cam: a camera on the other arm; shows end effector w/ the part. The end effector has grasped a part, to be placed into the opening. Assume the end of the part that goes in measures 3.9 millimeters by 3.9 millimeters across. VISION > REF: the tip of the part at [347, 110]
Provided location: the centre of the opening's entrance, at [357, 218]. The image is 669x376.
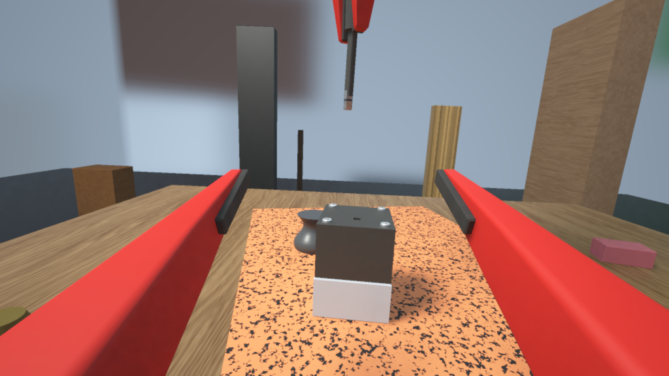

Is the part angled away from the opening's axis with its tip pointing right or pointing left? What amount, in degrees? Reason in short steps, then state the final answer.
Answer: Tip at [347, 110]
30 mm back along its center line: [351, 51]
If it were straight, that would be at [350, 52]
The difference has a component of 1.3 px right
At about 1.88 px/mm, that's 1.3 / 1.88 = 0.7 mm
Its back end leans asin(0.7 / 30) = 1° that way, so its tip points left
Answer: left, 1°
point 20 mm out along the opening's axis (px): [358, 186]
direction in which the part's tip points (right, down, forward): [-0.06, 0.96, 0.27]
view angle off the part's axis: 89°
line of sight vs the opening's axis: 73°
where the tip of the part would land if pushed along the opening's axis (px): [342, 219]
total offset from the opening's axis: 9.3 mm
